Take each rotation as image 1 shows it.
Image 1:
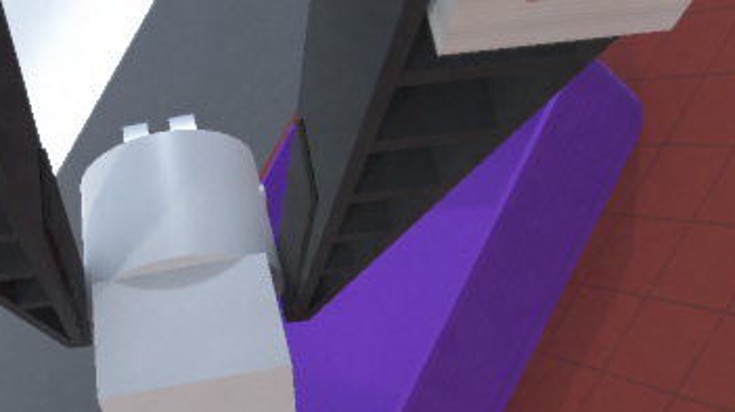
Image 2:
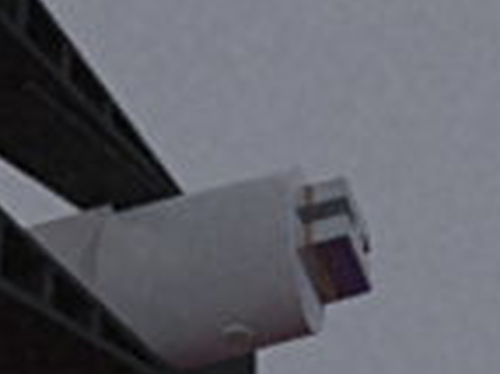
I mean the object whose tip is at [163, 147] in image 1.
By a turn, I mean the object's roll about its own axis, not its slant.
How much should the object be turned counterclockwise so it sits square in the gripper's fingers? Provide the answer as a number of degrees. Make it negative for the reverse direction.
-5
